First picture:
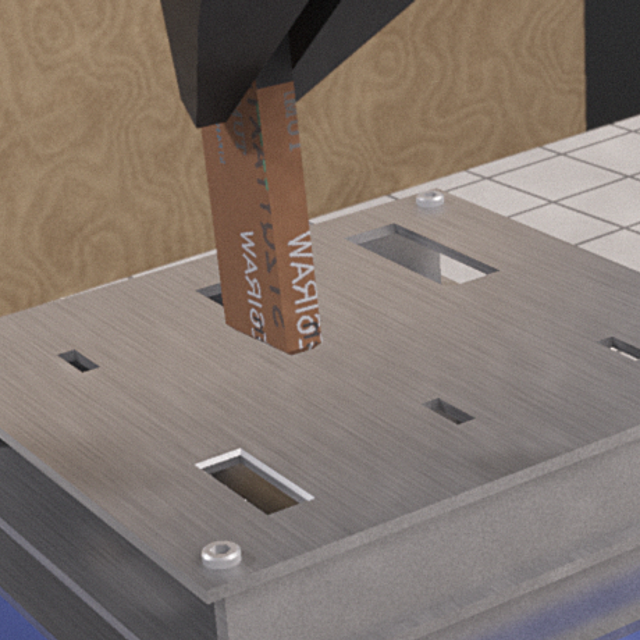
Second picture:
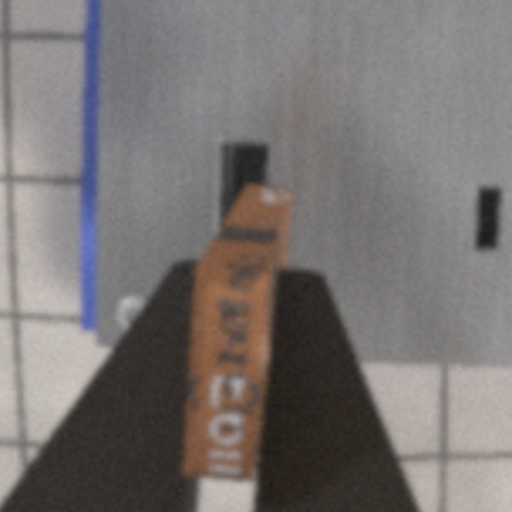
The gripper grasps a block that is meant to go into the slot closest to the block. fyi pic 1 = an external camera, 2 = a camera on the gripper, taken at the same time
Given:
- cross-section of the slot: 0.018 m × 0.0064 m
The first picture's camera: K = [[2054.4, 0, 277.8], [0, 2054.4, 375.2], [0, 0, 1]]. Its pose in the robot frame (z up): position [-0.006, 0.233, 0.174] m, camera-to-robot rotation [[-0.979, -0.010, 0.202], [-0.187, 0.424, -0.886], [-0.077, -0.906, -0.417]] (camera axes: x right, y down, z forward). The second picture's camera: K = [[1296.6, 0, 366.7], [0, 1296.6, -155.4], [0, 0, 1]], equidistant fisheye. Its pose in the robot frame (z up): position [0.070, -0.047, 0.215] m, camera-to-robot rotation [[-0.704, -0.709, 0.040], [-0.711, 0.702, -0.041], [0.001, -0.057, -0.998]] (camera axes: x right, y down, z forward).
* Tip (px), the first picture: (273, 339)
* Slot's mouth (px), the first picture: (253, 480)
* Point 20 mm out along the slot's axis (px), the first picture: (241, 347)
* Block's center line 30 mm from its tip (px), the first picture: (247, 118)
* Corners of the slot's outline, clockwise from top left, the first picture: (200, 464), (239, 451), (309, 497), (268, 512)
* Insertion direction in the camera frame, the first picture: [0.08, 0.91, 0.42]
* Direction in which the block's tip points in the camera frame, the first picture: [0.11, 0.94, 0.33]
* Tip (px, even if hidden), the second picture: (265, 254)
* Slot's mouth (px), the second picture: (242, 209)
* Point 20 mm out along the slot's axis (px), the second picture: (227, 246)
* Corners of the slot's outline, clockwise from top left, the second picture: (220, 142), (268, 145), (264, 275), (217, 272)
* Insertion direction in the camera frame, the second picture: [0.00, 0.06, 1.00]
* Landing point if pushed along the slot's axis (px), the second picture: (276, 217)
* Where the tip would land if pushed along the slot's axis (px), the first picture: (285, 472)

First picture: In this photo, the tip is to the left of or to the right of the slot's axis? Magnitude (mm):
Right, 4.4 mm

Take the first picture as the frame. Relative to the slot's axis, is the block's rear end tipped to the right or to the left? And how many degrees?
Left, 2°

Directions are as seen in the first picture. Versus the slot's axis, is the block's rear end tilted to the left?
Yes

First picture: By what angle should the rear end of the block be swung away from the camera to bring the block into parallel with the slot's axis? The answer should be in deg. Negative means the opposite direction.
-5

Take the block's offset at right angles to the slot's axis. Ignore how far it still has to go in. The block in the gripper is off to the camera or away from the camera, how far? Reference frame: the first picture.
Away from the camera, 1.6 mm.

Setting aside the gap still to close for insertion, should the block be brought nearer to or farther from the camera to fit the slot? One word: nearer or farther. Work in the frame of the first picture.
nearer
